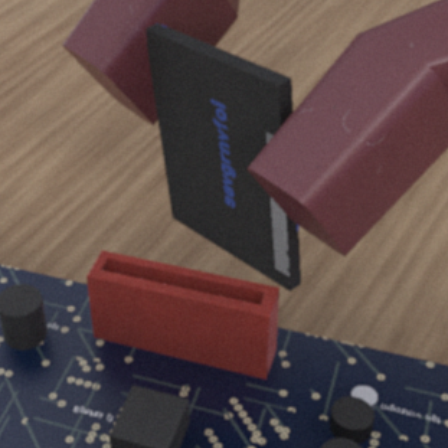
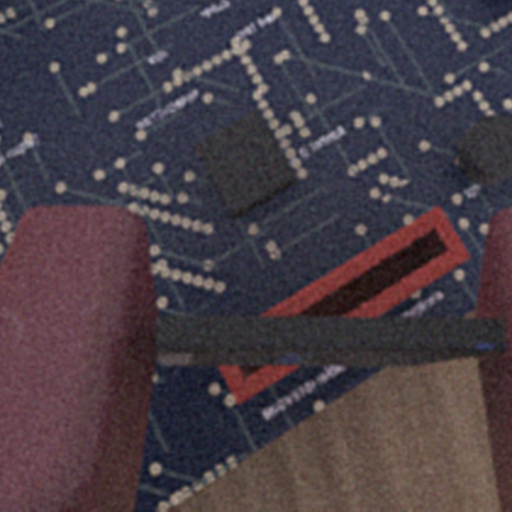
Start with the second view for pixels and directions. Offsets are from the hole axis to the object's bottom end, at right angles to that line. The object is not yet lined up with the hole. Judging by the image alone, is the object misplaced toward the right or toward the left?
Toward the left
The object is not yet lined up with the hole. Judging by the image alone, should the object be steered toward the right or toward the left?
Toward the right
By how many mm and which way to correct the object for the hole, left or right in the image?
5.6 mm right
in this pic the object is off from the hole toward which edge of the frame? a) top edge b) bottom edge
b
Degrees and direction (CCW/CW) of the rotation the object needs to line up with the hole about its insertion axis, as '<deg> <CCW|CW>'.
30 CCW
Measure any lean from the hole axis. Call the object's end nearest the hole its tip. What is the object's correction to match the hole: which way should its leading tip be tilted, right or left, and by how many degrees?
Right, 5 degrees
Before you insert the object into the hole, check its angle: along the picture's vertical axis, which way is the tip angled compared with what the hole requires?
Down
